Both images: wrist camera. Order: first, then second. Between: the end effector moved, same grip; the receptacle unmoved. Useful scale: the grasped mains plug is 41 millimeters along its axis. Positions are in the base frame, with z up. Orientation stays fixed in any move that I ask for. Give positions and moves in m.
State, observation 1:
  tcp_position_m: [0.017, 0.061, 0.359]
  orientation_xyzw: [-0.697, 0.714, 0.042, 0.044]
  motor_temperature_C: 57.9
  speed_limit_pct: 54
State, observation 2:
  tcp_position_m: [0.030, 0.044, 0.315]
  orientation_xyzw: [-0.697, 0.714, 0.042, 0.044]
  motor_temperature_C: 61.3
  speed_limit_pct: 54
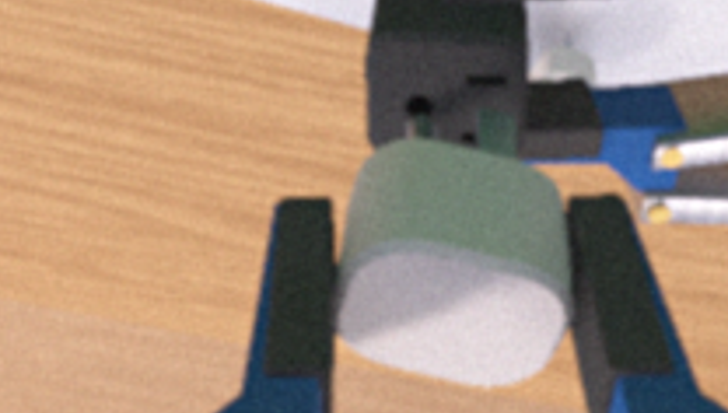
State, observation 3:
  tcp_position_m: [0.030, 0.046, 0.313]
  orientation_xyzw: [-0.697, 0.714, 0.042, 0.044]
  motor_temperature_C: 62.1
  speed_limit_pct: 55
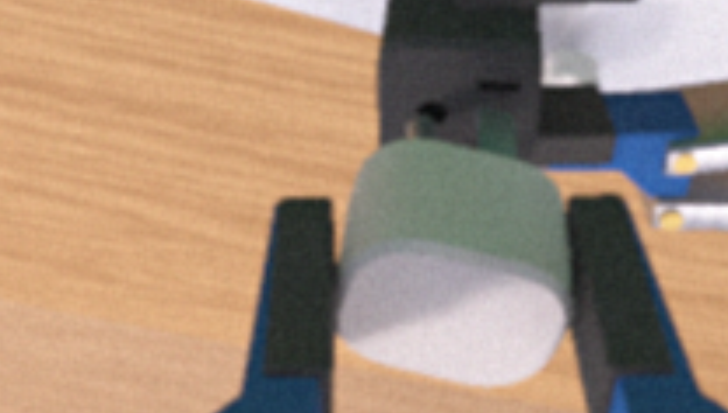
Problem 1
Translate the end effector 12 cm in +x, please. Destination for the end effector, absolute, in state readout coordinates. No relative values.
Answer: [0.150, 0.046, 0.313]
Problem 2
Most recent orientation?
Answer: [-0.697, 0.714, 0.042, 0.044]
